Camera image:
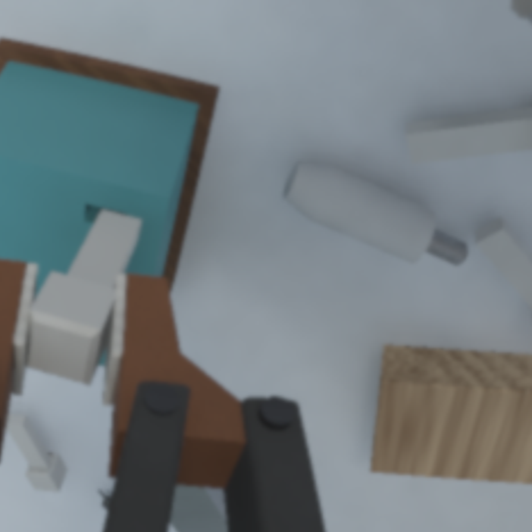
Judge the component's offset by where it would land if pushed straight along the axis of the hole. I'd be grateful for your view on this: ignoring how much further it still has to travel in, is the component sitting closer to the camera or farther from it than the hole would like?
closer
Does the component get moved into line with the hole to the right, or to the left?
left
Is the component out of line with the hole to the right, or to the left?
right
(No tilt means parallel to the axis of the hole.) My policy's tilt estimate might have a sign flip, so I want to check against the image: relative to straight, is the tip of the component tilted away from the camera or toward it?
The tip is tilted away from the camera.
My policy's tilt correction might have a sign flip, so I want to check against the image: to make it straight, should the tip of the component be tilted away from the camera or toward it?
The tip should be tilted toward the camera.
